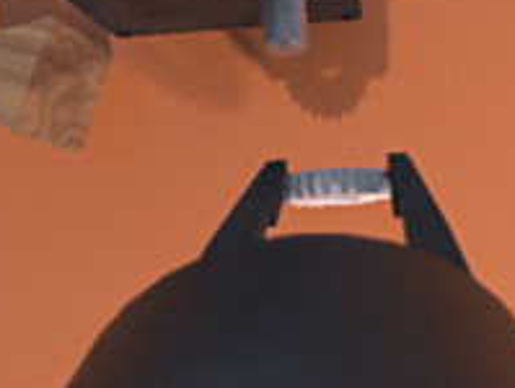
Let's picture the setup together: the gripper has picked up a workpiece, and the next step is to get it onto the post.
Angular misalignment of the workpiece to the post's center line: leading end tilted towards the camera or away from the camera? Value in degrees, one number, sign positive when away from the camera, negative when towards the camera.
1
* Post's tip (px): (286, 51)
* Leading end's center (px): (336, 175)
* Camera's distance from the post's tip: 17.5 cm
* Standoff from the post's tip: 36.3 mm
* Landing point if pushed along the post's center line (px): (328, 60)
